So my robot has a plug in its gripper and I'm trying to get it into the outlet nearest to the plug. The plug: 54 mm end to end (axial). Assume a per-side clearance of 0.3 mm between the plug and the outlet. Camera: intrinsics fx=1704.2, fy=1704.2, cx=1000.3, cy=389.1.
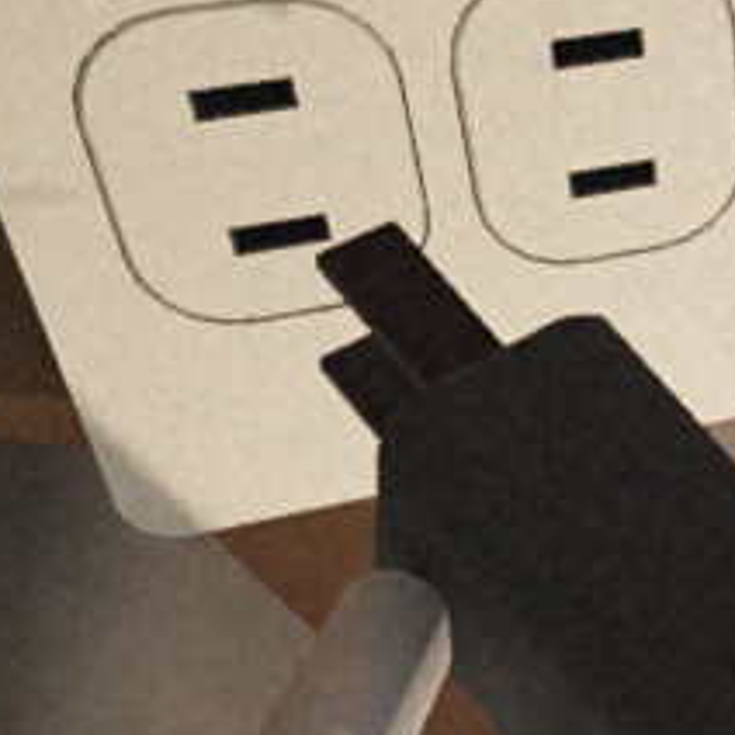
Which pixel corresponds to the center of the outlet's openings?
[262, 169]
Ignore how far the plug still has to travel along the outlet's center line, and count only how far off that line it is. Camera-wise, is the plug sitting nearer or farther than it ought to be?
farther
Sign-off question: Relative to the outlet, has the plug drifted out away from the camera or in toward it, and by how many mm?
Out away from the camera, 1 mm
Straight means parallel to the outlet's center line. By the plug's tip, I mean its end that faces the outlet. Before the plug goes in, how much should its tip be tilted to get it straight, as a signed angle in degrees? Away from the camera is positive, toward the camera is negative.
+20°
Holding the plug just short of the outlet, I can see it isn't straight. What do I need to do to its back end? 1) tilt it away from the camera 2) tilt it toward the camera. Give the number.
2
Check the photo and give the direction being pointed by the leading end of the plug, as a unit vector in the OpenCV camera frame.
[-0.68, -0.69, 0.25]
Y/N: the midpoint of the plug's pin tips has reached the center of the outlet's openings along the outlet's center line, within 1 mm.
No
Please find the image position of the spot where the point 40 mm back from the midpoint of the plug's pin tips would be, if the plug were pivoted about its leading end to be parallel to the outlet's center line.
[426, 687]
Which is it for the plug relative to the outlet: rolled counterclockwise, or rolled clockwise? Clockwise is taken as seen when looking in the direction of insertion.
Clockwise
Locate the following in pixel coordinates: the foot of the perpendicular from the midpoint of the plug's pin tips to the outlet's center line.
[278, 285]
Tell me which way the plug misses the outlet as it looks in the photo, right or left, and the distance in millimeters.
Right, 5 millimeters
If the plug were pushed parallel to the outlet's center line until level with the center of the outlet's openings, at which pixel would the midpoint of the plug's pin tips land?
[331, 178]
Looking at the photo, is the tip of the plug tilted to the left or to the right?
To the left.
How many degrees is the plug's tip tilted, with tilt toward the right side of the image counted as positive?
-25°
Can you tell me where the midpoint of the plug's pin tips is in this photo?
[353, 293]
